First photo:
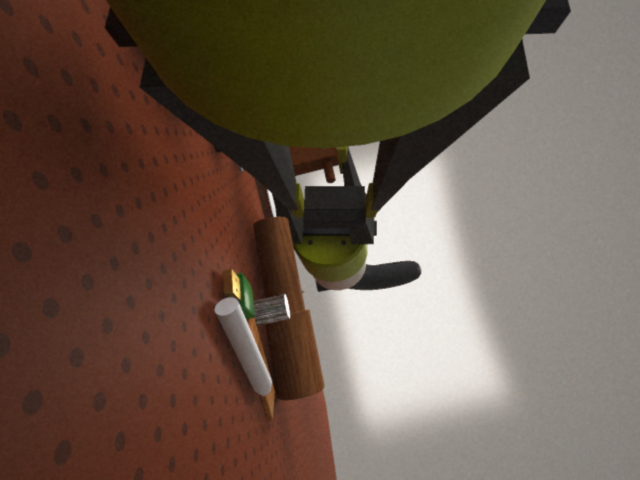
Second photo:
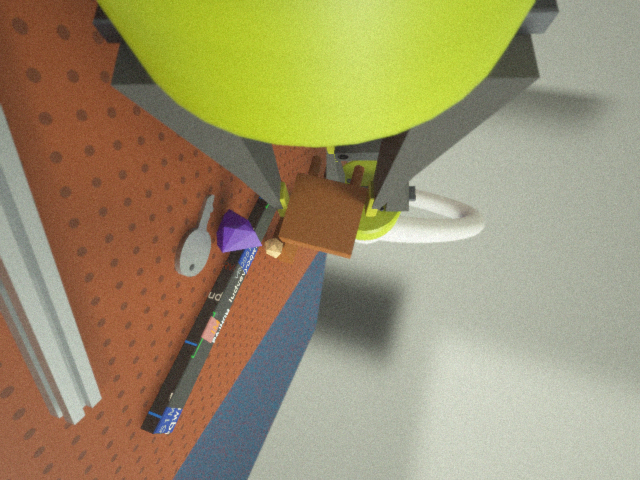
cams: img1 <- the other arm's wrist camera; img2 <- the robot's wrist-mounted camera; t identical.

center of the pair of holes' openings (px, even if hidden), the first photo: (334, 190)
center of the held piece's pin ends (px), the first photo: (311, 186)
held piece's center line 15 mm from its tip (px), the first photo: (307, 167)
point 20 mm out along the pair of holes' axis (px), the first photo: (335, 162)
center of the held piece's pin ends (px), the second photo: (338, 162)
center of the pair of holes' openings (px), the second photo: (364, 156)
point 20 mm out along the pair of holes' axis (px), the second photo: (363, 186)
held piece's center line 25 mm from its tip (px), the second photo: (328, 200)
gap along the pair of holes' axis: 6 mm
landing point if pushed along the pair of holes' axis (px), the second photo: (339, 152)
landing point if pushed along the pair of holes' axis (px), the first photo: (311, 194)
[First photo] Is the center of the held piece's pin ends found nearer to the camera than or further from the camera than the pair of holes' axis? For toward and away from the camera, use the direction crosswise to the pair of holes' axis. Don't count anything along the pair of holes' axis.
further
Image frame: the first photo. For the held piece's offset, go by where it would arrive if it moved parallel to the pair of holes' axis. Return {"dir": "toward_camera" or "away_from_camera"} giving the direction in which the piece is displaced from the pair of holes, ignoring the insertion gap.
{"dir": "away_from_camera"}
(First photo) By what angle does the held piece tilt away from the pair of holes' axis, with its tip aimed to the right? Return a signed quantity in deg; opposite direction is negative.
12.2
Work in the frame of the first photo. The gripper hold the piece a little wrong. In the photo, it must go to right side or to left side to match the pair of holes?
Right side
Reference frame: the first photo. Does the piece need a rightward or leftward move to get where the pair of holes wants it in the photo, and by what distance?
Rightward, 15 mm
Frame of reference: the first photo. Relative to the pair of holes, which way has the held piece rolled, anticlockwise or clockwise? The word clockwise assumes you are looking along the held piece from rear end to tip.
clockwise
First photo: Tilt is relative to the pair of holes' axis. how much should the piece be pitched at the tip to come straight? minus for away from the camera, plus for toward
-1.9°
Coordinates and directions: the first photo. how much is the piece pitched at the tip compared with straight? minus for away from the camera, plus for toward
+1.9°
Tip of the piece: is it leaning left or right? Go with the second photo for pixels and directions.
Right.
